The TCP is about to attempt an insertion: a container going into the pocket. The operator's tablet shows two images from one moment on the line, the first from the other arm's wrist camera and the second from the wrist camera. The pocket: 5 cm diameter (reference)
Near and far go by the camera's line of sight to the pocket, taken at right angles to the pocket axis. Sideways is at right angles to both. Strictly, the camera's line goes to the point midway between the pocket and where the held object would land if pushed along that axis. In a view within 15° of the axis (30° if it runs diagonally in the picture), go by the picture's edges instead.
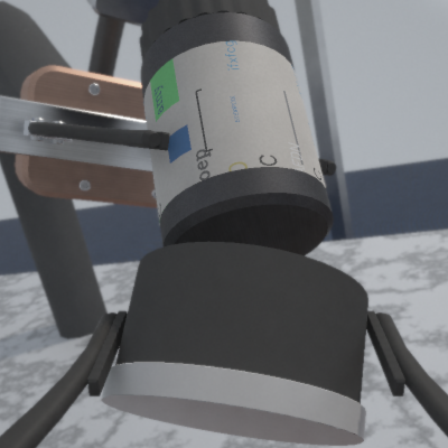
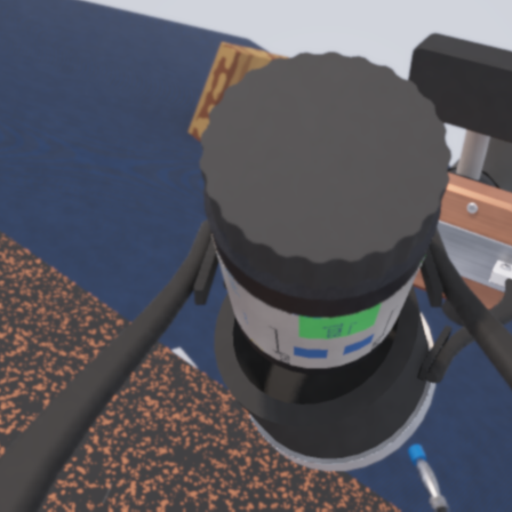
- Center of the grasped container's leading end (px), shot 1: (250, 244)
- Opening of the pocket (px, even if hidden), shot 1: (252, 290)
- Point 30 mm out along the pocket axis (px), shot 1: (267, 192)
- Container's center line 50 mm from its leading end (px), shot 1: (221, 97)
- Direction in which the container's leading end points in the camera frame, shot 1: [0.17, 0.91, -0.38]
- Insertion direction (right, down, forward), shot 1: [-0.15, 0.92, -0.35]
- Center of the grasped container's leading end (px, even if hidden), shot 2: (316, 290)
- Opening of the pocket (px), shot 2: (313, 318)
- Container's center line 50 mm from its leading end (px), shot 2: (321, 207)
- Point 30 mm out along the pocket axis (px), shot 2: (284, 263)
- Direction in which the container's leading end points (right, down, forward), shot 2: [-0.04, 0.52, 0.85]
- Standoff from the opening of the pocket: 12 mm
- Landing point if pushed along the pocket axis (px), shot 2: (325, 310)
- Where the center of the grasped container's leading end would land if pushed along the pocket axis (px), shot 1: (244, 284)
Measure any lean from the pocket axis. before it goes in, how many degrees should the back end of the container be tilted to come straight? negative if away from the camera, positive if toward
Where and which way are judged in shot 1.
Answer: +3°
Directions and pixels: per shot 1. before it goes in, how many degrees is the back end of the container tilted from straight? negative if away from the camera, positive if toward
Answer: -3°
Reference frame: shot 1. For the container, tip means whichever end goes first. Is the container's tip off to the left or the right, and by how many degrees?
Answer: The right, 18°
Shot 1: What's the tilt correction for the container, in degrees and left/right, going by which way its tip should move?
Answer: 18° left
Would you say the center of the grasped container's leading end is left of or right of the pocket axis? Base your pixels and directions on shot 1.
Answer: Left
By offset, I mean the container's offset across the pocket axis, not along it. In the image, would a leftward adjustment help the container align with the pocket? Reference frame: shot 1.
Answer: No
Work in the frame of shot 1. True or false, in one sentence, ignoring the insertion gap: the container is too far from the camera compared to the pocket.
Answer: False, it is not too far from the camera.
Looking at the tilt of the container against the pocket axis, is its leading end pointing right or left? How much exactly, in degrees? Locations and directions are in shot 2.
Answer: Left, 10°
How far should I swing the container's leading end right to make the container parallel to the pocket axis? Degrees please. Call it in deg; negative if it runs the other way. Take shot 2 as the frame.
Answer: 10
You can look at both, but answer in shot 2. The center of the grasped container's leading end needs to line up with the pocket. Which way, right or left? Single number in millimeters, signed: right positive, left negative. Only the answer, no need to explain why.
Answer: -4
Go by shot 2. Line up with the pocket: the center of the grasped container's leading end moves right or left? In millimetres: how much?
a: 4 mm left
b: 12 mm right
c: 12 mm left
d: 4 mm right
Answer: a
